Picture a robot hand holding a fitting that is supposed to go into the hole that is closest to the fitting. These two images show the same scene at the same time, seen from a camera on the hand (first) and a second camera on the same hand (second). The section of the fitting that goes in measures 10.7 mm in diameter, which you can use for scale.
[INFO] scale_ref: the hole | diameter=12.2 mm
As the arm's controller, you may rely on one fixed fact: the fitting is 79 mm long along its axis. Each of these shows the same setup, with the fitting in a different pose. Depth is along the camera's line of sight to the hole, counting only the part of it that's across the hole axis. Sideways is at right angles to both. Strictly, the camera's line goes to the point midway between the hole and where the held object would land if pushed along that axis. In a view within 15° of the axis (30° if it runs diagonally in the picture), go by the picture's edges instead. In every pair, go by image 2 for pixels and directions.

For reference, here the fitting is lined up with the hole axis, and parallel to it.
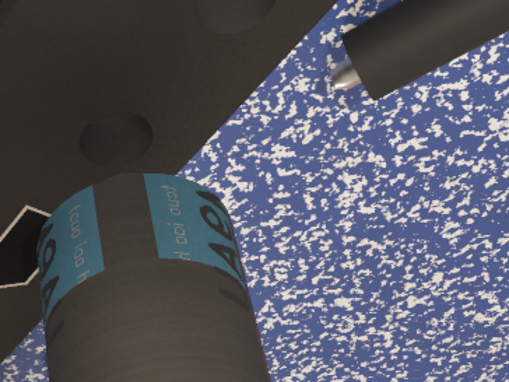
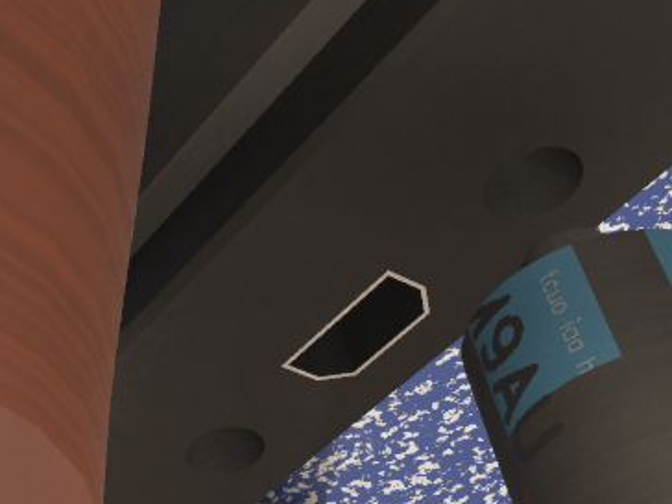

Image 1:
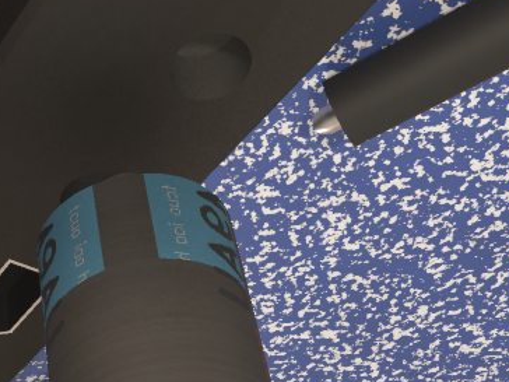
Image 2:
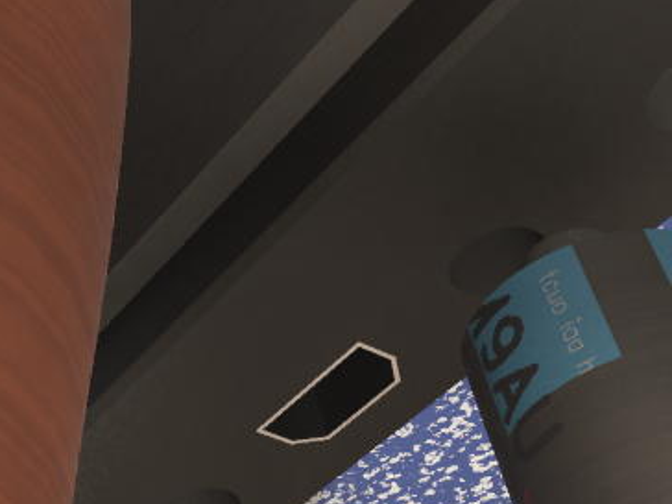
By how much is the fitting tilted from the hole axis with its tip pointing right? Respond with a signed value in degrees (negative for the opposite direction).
0
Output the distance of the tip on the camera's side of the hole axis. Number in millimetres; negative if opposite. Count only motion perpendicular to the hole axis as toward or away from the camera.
5.1
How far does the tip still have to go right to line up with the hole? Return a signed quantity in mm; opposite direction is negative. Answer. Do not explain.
-7.1
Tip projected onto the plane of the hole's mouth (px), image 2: (544,213)

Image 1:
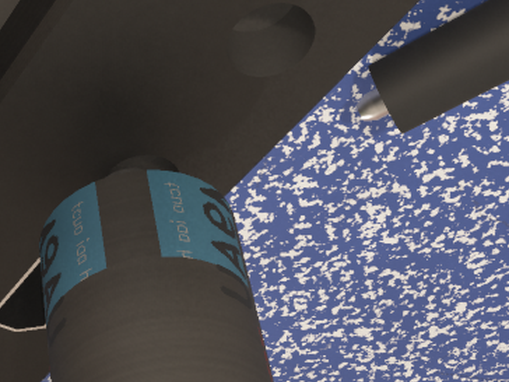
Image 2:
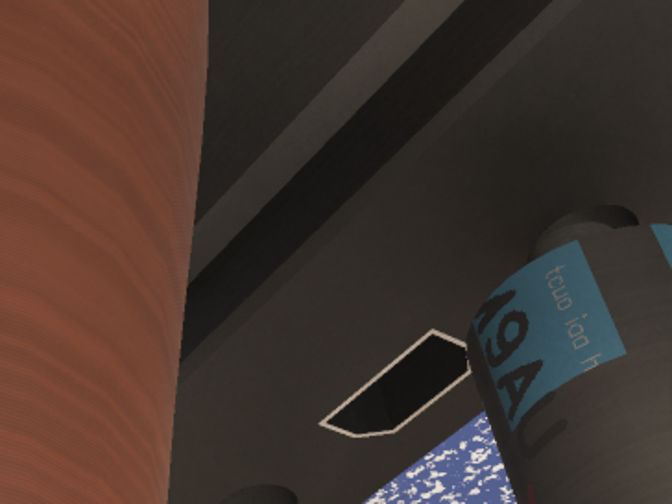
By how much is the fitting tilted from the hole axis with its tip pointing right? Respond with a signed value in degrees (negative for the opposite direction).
1
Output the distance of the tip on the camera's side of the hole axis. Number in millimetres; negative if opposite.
1.4
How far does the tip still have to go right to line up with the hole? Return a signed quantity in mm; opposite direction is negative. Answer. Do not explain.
1.9
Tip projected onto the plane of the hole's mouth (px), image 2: (566,243)
